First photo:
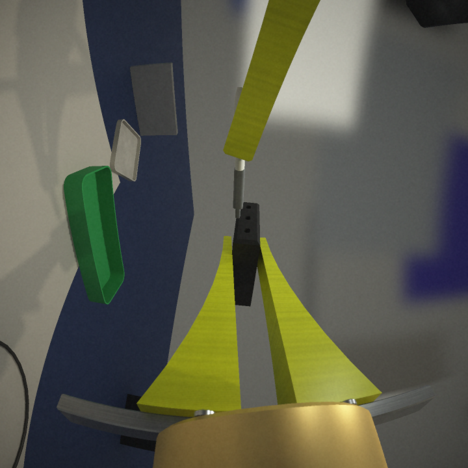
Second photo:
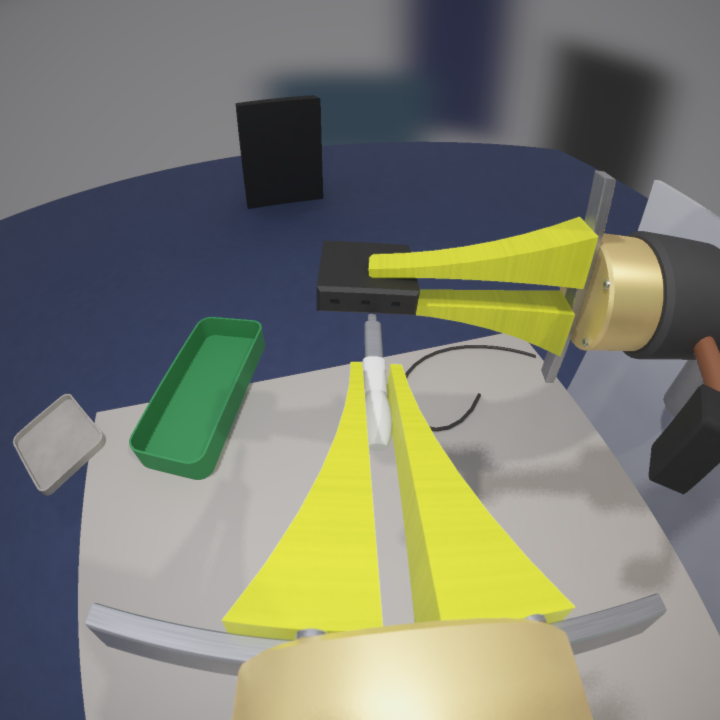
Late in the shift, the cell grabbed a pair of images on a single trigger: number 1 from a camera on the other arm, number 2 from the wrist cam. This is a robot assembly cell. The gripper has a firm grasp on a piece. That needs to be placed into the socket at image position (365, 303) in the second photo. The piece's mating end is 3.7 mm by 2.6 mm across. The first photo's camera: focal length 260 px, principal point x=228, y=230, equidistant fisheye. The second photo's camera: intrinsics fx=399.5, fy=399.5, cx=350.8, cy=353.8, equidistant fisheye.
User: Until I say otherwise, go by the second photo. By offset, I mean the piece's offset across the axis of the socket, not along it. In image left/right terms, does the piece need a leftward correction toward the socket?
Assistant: Yes
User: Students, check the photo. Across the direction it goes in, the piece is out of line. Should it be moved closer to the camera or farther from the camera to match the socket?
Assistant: Closer
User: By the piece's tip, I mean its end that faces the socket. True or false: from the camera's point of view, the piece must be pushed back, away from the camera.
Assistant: False
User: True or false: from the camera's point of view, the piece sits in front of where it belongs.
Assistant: False
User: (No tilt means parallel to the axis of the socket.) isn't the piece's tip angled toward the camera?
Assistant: yes
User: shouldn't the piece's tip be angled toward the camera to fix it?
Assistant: no
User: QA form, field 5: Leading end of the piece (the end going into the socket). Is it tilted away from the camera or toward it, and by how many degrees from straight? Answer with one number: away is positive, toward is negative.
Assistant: -2°
